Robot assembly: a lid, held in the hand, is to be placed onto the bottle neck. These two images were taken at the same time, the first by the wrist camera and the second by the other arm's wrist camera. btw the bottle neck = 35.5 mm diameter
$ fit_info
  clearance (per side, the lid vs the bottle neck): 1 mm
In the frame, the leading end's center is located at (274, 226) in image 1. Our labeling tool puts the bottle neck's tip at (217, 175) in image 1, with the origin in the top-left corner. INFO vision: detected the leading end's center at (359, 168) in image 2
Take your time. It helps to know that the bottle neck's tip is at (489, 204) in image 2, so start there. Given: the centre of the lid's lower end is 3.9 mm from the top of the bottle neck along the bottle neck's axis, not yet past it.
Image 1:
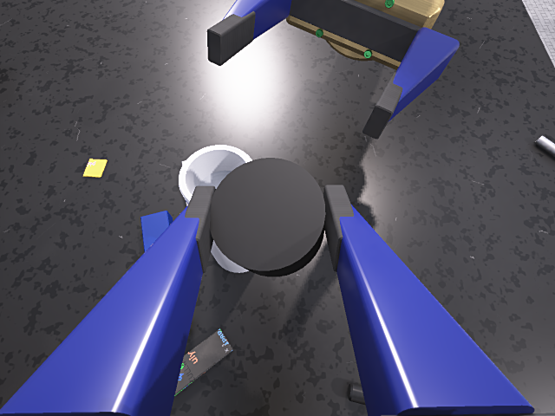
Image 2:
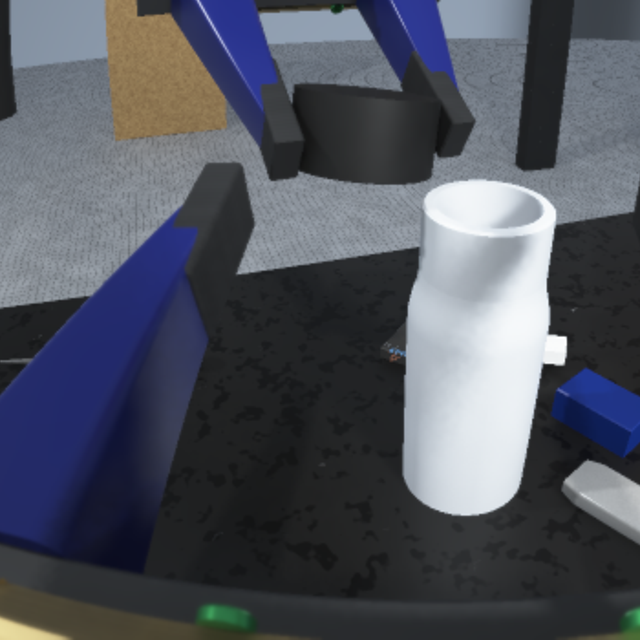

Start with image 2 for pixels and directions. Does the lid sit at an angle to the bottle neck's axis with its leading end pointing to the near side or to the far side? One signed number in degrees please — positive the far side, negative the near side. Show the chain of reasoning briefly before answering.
If it were straight, the lid would be seen about 69° from end-on
It's seen about 79° from end-on
Its tail end leans 79 - 69 = 10° to the far side, so its leading end points to the near side
=> -10

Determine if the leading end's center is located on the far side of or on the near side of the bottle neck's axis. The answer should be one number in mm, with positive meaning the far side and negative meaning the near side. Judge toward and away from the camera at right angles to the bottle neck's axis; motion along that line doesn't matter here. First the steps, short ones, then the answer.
Image 2: leading end at (359, 168), bottle neck at (489, 204)
Image 1: leading end at (274, 226), bottle neck at (217, 175)
Let g be the gap along the axis, d the offset away from image 2's camera, and s the offset to the right in image 2
s ≈ -35.4 mm
In image 2 it looks 6.6 mm out along the axis: 0.92 g + 0.39 d + 0.04 s = 6.6
In image 1 it looks -26.1 mm out along the axis: 0.55 g - 0.57 d + 0.61 s = -26.1
Solving: g = 3.8 mm, d = 11.6 mm
=> 11.6

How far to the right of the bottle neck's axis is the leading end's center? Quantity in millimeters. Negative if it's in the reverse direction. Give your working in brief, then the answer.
Leading end at (359, 168), bottle neck at (489, 204)
Gap along the axis ≈ 3.9 mm
Pushed straight on, it lands at (359, 181)
Its miss has a component of 131.3 px left
Scale that way ≈ 3.71 px/mm
Offset = 131.3 / 3.71 = 35.4 mm
=> -35.4

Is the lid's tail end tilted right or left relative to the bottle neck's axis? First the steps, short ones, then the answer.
Leading end at (359, 168)
20 mm back along its center line: (367, 96)
If it were straight, that would be at (360, 97)
The difference has a component of 5.1 px right
At about 3.7 px/mm, that's 5.1 / 3.7 = 1.4 mm
Its tail end leans asin(1.4 / 20) = 4° that way, so its leading end points left
=> right
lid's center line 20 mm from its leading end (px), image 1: (266, 211)
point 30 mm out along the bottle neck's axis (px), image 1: (203, 132)
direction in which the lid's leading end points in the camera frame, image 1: [0.13, 0.31, 0.94]
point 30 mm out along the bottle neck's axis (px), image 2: (499, 93)
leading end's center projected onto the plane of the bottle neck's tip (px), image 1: (274, 230)

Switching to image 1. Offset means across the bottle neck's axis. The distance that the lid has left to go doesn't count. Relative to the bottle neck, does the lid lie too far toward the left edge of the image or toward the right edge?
It lies too far toward the right edge.

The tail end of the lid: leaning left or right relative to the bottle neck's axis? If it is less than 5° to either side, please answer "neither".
left

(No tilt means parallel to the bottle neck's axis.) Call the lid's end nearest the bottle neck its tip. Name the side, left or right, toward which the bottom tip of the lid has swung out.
right
